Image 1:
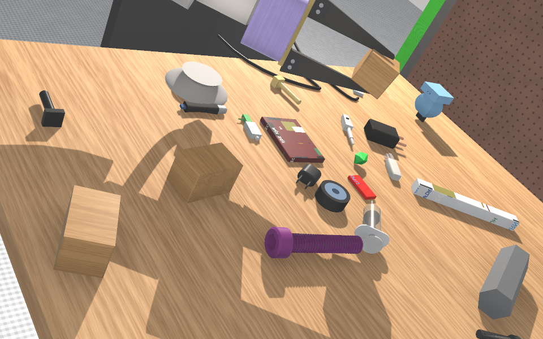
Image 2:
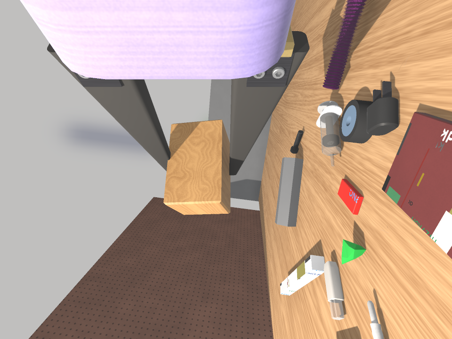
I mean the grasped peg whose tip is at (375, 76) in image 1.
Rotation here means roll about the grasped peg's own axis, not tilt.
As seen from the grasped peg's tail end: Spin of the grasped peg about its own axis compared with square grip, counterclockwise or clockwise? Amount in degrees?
counterclockwise, 10°

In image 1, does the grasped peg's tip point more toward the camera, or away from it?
toward

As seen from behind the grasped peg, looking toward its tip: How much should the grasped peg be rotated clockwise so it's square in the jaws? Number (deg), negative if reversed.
+10

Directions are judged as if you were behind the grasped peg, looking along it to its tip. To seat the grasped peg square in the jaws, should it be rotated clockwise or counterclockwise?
clockwise

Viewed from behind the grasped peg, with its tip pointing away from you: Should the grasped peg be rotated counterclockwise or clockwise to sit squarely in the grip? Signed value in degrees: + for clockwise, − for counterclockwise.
+10

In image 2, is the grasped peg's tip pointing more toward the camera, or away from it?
away
